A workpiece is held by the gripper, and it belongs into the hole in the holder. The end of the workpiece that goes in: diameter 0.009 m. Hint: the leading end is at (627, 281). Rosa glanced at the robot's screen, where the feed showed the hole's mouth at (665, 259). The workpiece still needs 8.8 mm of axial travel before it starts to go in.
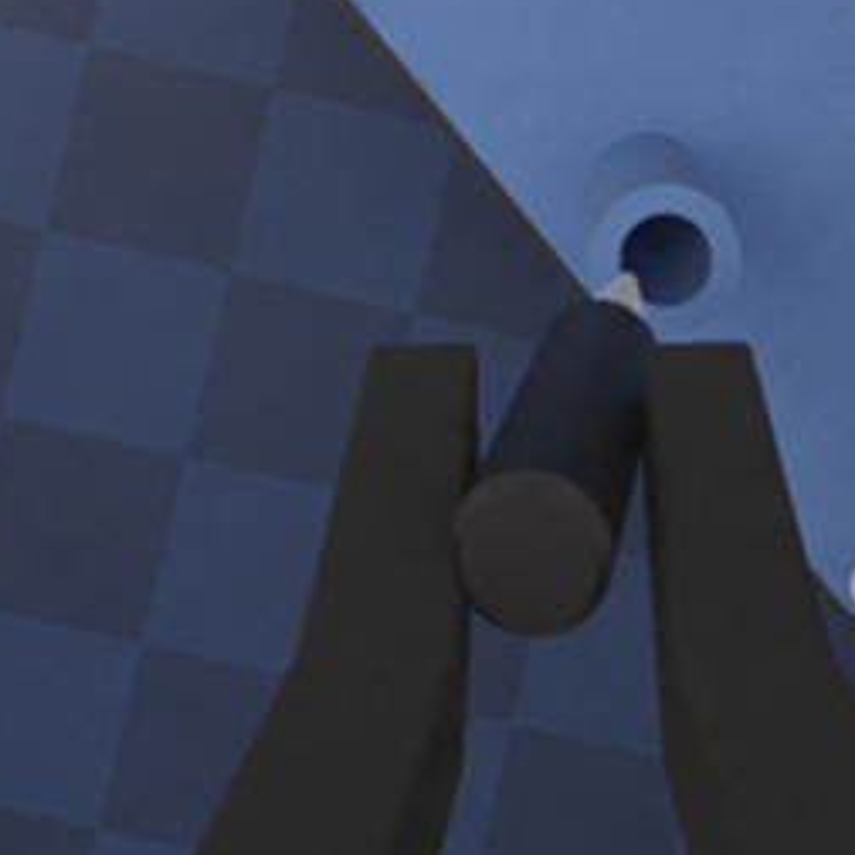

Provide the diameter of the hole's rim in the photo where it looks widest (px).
95 px
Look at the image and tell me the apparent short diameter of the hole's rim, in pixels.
93 px
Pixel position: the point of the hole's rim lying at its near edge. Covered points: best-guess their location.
(655, 214)
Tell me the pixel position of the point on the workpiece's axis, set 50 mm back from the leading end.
(549, 502)
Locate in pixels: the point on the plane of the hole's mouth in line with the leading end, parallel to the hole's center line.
(623, 257)
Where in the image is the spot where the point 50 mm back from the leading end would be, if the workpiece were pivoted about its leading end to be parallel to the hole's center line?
(667, 503)
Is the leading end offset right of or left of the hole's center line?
Left
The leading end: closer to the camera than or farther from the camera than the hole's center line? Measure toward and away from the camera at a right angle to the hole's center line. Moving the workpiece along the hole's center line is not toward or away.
Closer
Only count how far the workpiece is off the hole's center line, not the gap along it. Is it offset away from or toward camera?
Toward
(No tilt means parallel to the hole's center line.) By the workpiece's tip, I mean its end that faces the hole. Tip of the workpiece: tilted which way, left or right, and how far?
9° to the right
